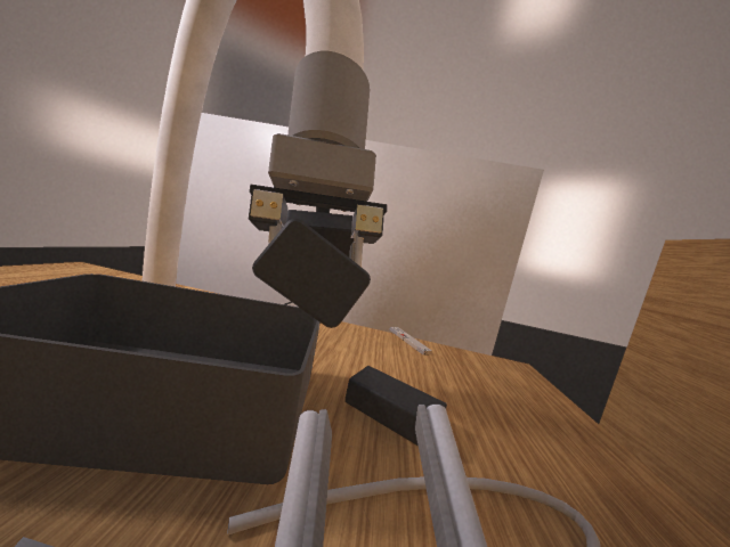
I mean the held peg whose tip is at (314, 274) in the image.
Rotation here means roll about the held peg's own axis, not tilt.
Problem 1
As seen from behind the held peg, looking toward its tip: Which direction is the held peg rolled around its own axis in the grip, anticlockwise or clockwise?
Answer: Anticlockwise
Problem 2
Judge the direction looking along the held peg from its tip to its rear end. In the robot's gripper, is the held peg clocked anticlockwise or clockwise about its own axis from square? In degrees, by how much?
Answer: Clockwise, 32 degrees
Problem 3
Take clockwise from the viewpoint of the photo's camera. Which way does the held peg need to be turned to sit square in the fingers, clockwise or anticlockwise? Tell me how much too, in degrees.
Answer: Anticlockwise, 32 degrees
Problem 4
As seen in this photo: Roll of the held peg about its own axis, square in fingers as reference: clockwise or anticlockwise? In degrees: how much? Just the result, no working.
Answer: Clockwise, 32 degrees
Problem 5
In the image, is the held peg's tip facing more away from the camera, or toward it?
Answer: Toward
